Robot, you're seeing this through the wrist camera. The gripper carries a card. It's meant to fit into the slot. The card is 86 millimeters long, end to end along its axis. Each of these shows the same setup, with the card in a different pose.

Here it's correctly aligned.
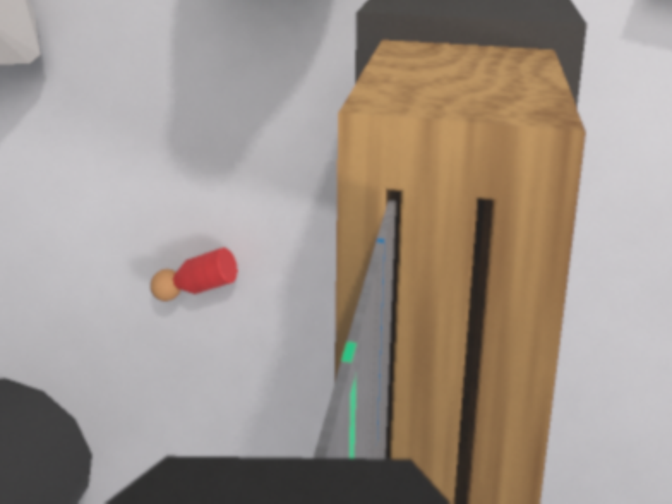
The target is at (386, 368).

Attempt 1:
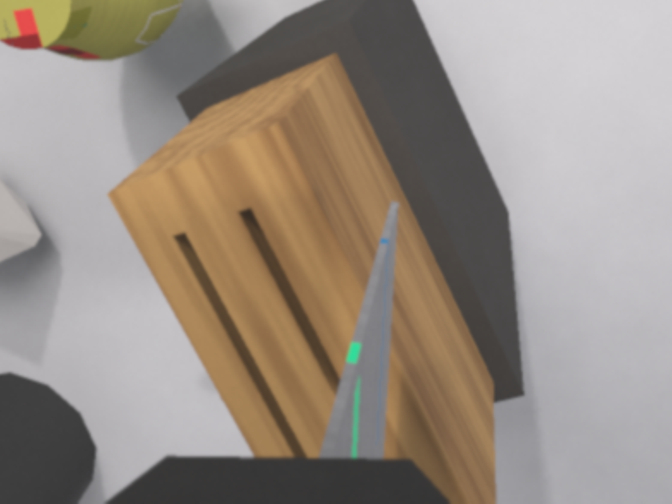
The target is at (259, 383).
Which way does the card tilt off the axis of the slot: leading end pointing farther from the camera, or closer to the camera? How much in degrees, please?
0°
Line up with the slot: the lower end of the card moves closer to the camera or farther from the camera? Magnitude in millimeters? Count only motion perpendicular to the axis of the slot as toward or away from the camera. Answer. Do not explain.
Farther, 15 mm
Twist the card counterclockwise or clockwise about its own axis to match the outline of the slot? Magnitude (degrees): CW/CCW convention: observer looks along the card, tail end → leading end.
Counterclockwise, 27°
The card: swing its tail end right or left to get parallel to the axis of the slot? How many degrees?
0°
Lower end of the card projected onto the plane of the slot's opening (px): (390, 346)
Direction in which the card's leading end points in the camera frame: [0.20, -0.28, 0.94]

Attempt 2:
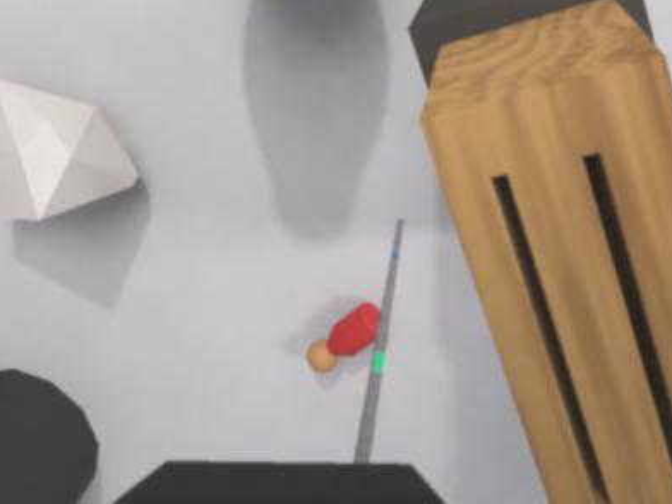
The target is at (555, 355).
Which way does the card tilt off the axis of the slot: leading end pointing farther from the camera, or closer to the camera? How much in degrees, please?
Farther, 3°
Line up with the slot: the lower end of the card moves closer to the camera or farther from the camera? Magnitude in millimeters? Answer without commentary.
Closer, 6 mm
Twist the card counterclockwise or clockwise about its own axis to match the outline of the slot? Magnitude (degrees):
Counterclockwise, 28°
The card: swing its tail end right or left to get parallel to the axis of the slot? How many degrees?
Left, 3°
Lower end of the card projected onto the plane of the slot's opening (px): (375, 366)
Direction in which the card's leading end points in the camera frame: [0.16, -0.24, 0.96]

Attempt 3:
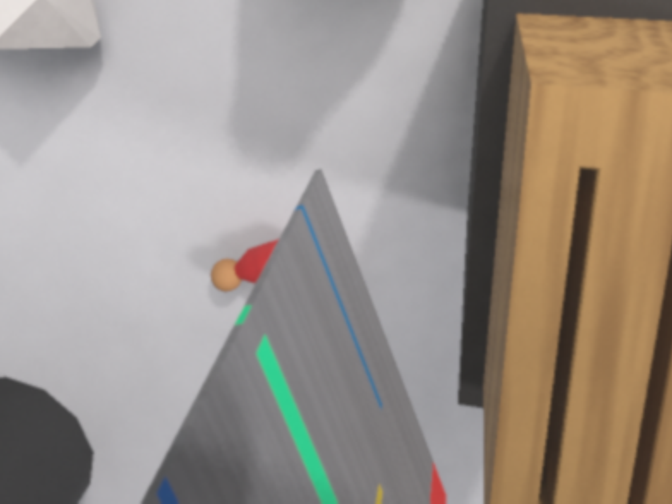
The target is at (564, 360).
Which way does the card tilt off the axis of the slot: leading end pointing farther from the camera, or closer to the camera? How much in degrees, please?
Closer, 1°
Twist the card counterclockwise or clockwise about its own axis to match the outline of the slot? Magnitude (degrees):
Clockwise, 20°
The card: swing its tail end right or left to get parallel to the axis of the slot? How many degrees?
0°
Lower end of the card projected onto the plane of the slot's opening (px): (386, 337)
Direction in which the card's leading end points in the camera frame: [0.20, -0.31, 0.93]

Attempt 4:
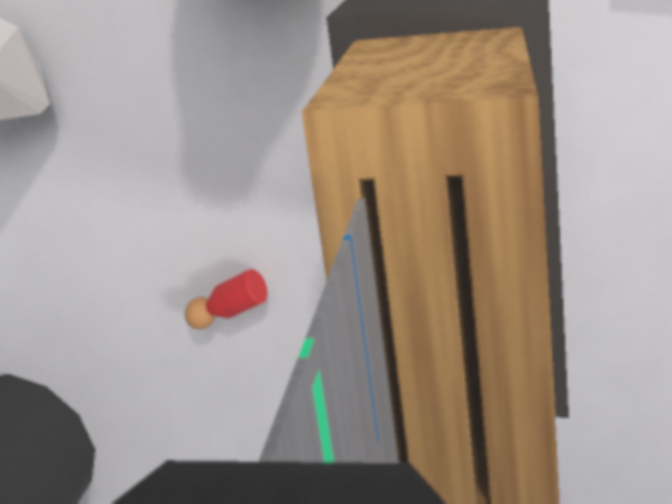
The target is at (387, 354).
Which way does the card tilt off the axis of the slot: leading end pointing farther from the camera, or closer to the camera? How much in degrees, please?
0°
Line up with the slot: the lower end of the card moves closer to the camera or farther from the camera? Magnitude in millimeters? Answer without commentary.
0 mm
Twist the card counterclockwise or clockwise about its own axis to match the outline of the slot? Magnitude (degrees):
0°
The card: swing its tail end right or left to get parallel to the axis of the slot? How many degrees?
0°
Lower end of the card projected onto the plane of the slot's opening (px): (388, 354)
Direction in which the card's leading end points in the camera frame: [0.20, -0.29, 0.94]

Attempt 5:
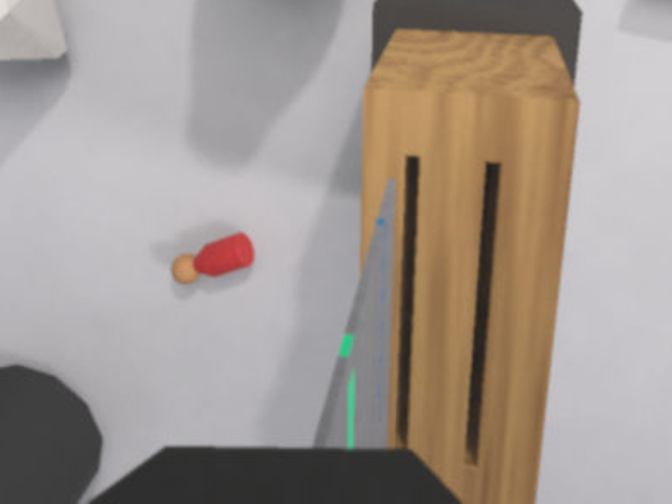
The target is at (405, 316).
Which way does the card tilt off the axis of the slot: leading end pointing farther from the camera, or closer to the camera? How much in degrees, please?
Closer, 4°
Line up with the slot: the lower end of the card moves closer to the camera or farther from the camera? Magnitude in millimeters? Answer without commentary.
Farther, 5 mm
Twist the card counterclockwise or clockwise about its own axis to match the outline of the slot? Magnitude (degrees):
0°
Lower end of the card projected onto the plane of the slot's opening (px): (399, 289)
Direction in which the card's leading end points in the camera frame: [0.21, -0.35, 0.92]

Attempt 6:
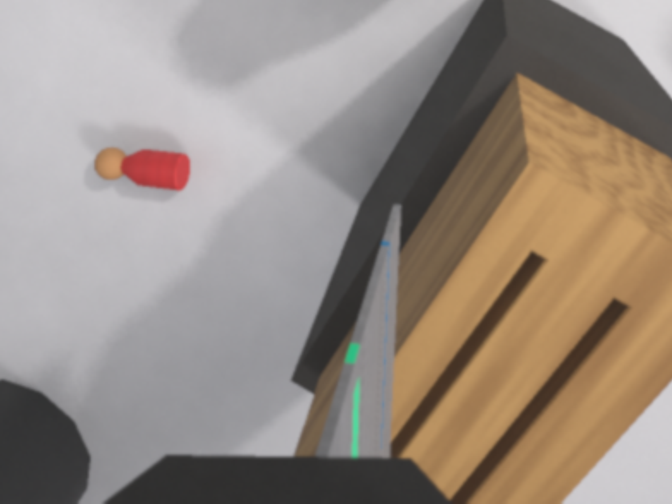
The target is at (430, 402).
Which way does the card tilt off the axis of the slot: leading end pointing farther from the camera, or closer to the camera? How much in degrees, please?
0°
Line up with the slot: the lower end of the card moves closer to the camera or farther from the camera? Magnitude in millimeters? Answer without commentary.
Farther, 2 mm
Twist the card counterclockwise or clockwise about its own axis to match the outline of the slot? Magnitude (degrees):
Clockwise, 27°
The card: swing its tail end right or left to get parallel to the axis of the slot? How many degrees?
0°
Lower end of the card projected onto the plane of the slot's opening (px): (390, 379)
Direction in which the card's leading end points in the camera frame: [0.22, -0.27, 0.94]

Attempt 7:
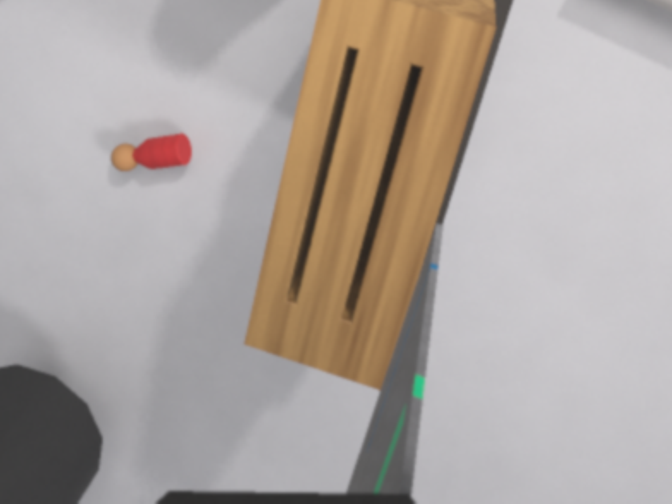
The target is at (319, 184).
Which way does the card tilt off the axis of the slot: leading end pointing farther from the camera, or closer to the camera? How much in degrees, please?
0°
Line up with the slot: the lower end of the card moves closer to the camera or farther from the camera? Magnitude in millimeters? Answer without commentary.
Closer, 7 mm
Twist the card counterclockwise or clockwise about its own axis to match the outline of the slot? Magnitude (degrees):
Counterclockwise, 1°
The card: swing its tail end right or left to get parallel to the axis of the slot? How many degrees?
0°
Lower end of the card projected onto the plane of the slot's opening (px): (411, 251)
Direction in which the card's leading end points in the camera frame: [0.20, -0.28, 0.94]
